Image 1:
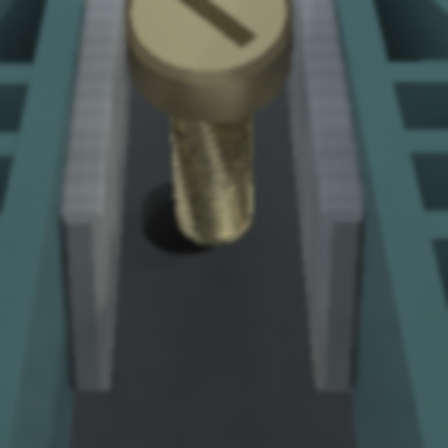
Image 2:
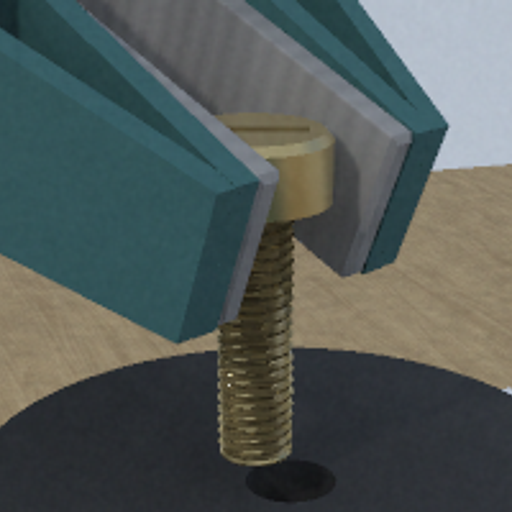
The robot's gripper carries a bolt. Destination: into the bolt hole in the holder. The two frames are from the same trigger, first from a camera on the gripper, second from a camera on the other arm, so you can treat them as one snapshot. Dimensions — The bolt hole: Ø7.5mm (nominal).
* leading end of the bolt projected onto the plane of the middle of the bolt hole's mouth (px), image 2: (255, 483)
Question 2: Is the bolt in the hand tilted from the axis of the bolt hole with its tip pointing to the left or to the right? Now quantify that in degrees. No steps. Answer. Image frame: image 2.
0°
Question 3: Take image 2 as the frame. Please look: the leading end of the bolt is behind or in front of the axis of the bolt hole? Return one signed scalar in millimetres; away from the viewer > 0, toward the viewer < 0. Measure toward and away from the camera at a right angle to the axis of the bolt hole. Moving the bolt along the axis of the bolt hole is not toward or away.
-1
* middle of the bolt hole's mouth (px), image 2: (290, 480)
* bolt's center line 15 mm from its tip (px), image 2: (254, 269)
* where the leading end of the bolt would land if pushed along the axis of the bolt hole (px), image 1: (214, 234)
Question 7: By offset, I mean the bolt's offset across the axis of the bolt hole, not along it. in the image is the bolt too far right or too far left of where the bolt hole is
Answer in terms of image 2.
too far left
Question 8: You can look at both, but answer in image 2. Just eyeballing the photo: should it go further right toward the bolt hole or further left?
It should go further right.
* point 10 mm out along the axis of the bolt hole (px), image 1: (183, 144)
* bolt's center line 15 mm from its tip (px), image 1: (211, 100)
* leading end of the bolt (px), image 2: (255, 451)
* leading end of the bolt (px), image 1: (214, 214)
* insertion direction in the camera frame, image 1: [0.02, 0.60, 0.80]
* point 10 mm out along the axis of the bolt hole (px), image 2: (291, 367)
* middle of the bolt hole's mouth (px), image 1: (184, 216)
